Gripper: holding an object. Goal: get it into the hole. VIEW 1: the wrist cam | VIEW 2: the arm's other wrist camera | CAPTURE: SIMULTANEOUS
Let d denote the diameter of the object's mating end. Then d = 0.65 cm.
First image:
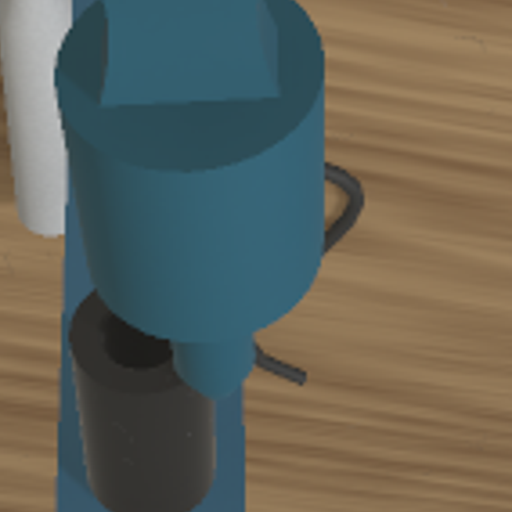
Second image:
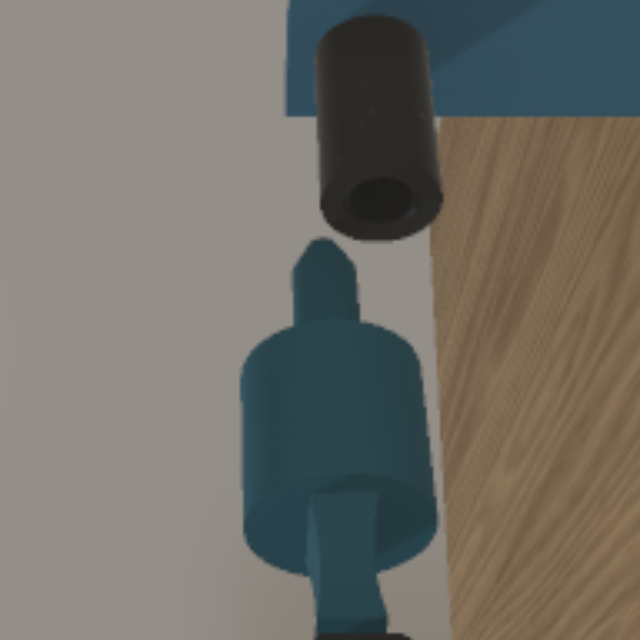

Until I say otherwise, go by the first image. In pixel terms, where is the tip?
[216, 384]

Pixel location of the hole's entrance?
[141, 333]

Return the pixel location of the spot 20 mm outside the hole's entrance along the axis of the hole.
[130, 161]

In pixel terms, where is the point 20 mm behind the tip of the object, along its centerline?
[201, 214]

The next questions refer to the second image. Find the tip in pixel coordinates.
[322, 247]

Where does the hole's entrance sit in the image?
[381, 202]

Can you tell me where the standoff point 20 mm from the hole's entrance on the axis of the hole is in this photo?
[393, 368]

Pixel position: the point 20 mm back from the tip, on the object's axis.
[332, 405]

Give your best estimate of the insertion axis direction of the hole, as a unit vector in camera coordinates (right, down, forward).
[-0.01, -0.80, 0.59]

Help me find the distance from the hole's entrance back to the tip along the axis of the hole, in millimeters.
0.6

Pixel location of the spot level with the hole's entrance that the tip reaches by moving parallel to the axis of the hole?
[322, 242]

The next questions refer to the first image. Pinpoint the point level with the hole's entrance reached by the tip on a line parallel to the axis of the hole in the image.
[216, 388]

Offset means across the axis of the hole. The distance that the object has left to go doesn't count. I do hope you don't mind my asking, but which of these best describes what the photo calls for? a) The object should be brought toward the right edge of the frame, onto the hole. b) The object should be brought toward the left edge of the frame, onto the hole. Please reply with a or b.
b

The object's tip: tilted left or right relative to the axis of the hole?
Right

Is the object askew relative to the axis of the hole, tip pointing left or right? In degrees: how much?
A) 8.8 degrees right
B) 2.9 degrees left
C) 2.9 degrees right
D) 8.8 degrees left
C

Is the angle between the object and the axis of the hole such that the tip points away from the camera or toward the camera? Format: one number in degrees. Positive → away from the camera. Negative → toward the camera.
-0.8

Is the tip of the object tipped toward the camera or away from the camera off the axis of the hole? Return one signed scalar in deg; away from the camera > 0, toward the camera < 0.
-0.8

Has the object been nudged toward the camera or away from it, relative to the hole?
Toward it

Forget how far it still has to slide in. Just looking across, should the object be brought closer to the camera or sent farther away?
farther away
